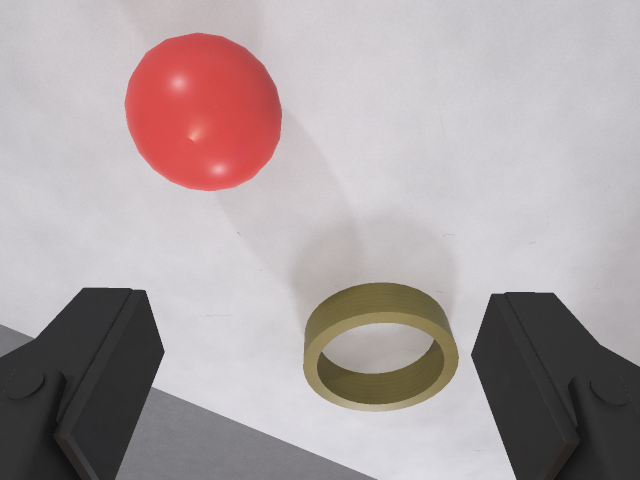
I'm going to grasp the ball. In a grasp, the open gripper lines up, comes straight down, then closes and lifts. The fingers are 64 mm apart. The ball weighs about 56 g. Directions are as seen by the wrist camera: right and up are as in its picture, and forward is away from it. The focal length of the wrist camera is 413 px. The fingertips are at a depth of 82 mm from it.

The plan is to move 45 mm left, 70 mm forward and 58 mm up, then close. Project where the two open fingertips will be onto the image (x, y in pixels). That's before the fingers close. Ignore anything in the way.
(109, 125) and (283, 127)

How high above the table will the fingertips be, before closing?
35 mm

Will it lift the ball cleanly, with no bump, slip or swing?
Yes

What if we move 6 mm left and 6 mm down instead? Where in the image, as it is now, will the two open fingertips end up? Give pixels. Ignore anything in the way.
(128, 352) and (451, 356)

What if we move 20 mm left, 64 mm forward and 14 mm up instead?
(173, 246) and (354, 248)

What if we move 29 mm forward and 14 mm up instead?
(199, 247) and (437, 250)

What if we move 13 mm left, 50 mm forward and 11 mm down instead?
(178, 326) and (378, 328)
